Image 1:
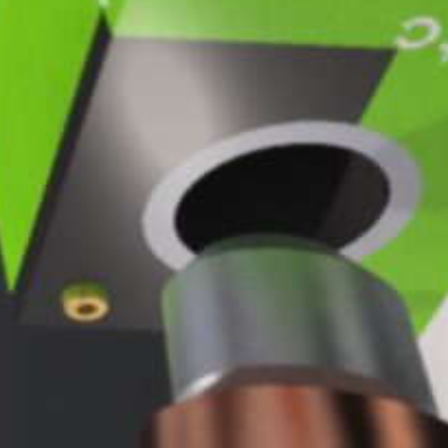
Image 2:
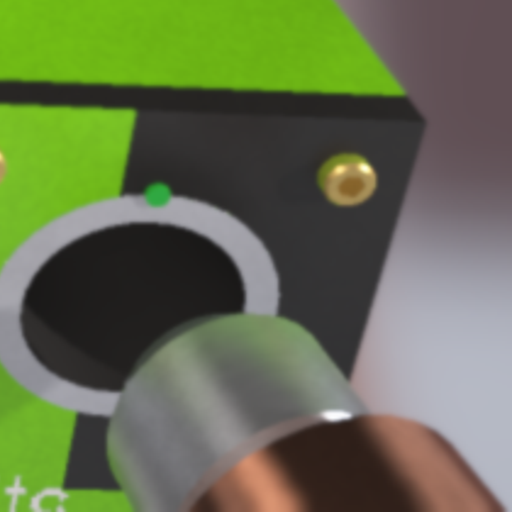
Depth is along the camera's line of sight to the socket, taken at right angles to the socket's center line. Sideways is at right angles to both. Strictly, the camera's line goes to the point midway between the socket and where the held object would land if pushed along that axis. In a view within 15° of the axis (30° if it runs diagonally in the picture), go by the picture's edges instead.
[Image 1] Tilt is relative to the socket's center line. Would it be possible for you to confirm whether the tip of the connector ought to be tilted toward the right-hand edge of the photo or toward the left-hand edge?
It ought to be tilted toward the left-hand edge.
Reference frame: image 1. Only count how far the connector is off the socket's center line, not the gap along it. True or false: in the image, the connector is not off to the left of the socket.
False
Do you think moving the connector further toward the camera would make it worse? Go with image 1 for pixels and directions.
Yes
